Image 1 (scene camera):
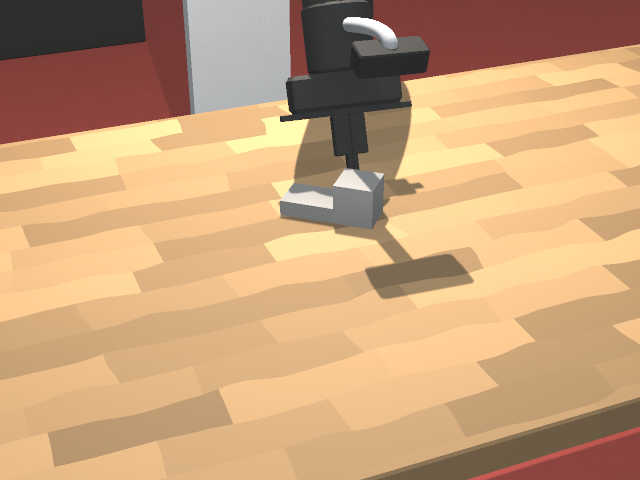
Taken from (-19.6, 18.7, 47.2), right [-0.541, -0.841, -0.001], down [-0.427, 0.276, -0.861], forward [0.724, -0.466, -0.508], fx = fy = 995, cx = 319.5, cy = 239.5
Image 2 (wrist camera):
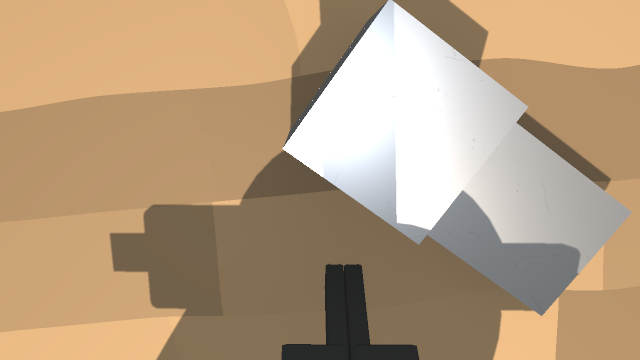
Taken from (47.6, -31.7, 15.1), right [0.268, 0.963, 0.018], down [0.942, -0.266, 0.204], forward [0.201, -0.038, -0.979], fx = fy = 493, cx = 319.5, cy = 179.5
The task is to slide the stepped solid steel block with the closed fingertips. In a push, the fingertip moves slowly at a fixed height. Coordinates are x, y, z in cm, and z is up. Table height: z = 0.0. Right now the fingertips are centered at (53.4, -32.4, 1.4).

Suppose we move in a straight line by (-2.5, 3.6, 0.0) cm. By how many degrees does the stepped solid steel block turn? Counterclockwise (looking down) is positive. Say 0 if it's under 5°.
20
